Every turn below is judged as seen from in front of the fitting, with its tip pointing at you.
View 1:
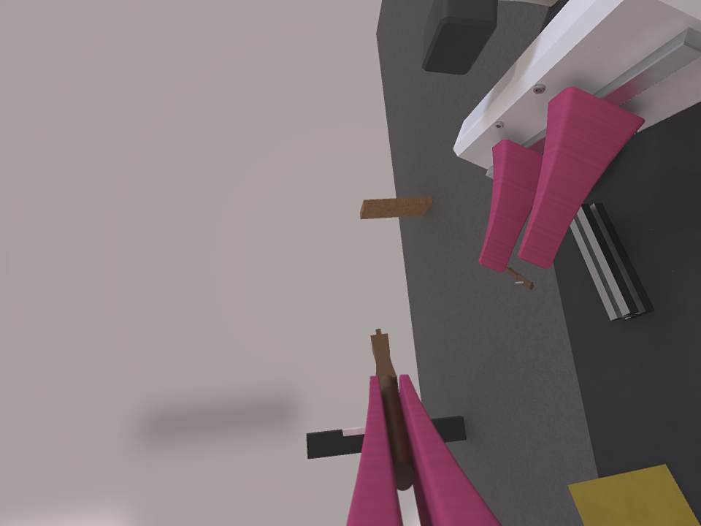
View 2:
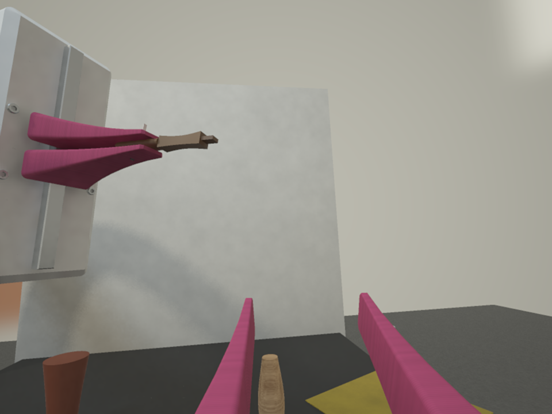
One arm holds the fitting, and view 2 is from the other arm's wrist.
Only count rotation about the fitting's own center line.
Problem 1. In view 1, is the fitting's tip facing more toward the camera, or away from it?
Away
